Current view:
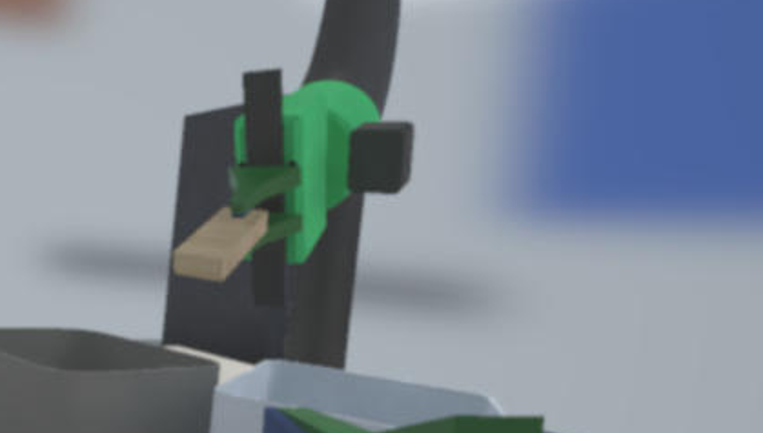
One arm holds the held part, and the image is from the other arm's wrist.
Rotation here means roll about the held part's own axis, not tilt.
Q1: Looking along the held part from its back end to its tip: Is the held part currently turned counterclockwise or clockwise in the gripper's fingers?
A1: Counterclockwise
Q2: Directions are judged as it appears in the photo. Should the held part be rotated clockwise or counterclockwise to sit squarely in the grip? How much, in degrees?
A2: Counterclockwise, 4.2 degrees
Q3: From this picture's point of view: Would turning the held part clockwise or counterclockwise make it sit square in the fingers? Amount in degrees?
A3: Counterclockwise, 4.2 degrees
